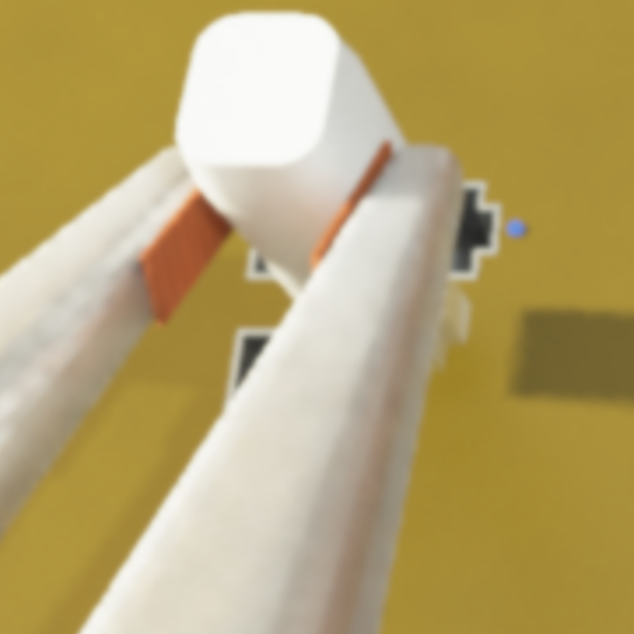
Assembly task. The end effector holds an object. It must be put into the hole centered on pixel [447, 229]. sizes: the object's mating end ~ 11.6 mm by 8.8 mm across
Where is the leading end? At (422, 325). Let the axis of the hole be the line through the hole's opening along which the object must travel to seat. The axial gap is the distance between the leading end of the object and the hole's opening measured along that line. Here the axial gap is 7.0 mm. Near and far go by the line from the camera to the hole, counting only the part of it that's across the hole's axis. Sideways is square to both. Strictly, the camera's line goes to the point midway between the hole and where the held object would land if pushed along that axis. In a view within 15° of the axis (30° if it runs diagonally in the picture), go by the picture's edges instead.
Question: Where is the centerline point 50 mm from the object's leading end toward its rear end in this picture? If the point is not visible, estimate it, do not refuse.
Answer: (283, 125)

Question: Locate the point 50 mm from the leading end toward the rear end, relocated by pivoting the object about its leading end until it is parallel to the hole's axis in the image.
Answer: (322, 123)

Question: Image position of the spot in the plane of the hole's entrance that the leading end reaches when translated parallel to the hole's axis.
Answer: (432, 346)

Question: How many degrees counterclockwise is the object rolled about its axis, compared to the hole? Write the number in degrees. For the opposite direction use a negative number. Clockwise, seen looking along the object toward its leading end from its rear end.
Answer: -2

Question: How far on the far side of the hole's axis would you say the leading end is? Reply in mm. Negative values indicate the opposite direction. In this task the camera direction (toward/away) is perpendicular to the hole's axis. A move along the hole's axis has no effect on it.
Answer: -14.1

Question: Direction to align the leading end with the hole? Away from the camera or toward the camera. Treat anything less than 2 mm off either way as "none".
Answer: Away

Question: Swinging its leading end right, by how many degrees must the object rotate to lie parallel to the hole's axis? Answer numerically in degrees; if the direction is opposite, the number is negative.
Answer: -4
